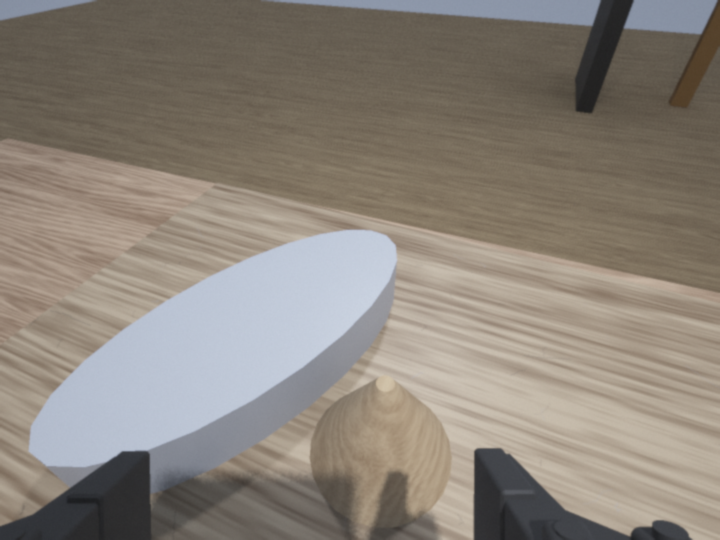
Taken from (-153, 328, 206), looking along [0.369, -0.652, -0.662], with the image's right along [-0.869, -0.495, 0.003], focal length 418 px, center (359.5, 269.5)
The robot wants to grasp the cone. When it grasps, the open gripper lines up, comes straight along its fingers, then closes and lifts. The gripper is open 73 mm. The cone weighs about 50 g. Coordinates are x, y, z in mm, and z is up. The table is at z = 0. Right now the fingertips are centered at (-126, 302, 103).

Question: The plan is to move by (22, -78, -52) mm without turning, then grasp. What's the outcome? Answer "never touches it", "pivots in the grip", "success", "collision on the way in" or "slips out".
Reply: slips out

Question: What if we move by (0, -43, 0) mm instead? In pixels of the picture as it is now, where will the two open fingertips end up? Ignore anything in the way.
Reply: (271, 368) and (519, 366)

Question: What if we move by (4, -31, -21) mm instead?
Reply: (247, 430) and (481, 429)
